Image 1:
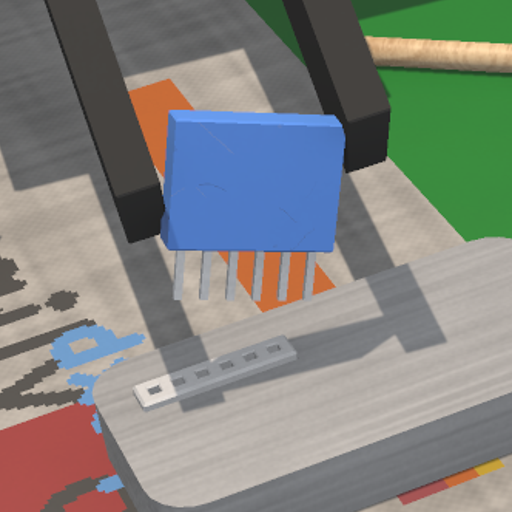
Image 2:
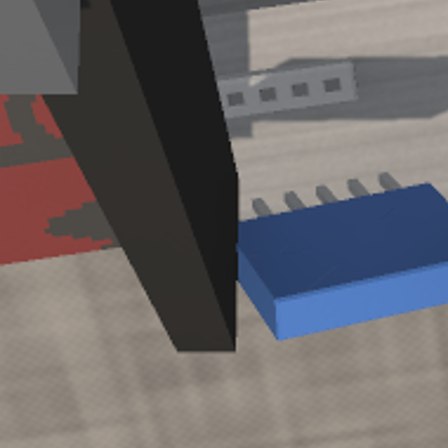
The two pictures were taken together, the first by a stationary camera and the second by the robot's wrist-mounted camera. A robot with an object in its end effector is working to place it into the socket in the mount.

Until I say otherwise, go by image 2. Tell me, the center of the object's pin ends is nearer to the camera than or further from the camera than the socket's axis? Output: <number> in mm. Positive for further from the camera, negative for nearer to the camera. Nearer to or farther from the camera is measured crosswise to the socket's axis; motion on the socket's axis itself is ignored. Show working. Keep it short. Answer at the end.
Image 2: leading end at (304, 193), socket at (252, 98)
Image 1: leading end at (242, 299), socket at (214, 368)
Let g be the gap along the axis, d the offset away from image 2's camera, and s the offset to the right in image 2
s ≈ 4.9 mm
In image 2 it looks 10.0 mm out along the axis: 0.57 g + 0.82 d - 0.02 s = 10.0
In image 1 it looks 8.1 mm out along the axis: 0.8 g - 0.59 d + 0.08 s = 8.1
Solving: g = 12.4 mm, d = 3.7 mm
Final answer: +3.7
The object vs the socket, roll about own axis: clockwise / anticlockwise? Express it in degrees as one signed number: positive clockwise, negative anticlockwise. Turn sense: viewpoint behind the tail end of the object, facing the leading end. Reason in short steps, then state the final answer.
Across its leading end, its midline runs from (219, 210) to (387, 176)
Matched to the socket, that would run from (221, 220) to (386, 166)
So it's rolled about 7° clockwise
Final answer: +7
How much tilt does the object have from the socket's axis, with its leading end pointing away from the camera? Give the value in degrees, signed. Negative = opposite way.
+12
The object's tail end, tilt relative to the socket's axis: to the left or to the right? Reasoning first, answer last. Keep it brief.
Leading end at (304, 193)
20 mm back along its center line: (372, 277)
If it were straight, that would be at (314, 321)
The difference has a component of 59.8 px to the right
At about 10.41 px/mm, that's 59.8 / 10.41 = 5.7 mm
Its tail end leans asin(5.7 / 20) = 17° that way, so its leading end points to the left
Final answer: right
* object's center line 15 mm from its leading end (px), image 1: (252, 188)
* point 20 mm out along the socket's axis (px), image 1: (189, 246)
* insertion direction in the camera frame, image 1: [0.10, 0.73, 0.68]
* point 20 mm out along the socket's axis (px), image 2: (257, 214)
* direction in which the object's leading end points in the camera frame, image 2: [-0.32, -0.49, 0.81]
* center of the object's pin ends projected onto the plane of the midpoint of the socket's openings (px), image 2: (299, 123)
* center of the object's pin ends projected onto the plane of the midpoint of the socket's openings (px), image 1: (256, 373)
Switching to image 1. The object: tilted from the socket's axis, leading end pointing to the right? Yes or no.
no
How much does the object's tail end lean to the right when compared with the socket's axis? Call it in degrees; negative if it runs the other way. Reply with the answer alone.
+15
